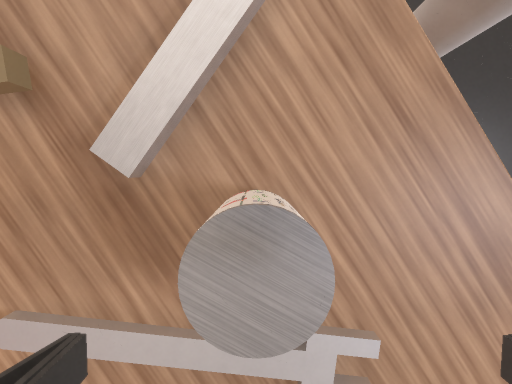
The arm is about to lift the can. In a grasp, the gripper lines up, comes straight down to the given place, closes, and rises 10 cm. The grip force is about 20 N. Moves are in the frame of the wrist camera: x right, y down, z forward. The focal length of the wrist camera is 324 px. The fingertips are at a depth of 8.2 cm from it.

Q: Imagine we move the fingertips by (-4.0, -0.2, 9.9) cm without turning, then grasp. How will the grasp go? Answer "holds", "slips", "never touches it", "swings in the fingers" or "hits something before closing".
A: hits something before closing

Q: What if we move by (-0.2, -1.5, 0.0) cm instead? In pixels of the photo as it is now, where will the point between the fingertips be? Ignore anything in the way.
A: (288, 296)

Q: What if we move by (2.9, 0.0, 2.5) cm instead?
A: (373, 316)
